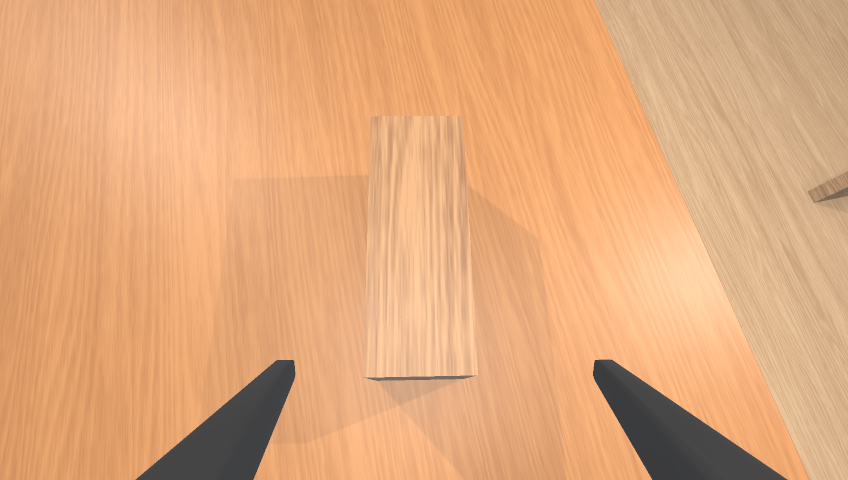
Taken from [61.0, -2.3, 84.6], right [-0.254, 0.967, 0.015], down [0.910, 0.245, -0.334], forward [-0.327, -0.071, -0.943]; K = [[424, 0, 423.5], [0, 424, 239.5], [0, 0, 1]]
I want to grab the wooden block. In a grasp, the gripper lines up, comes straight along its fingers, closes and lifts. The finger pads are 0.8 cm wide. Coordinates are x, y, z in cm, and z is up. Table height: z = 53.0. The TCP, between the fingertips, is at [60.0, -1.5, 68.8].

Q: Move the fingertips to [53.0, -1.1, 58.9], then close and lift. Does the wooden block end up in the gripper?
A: No
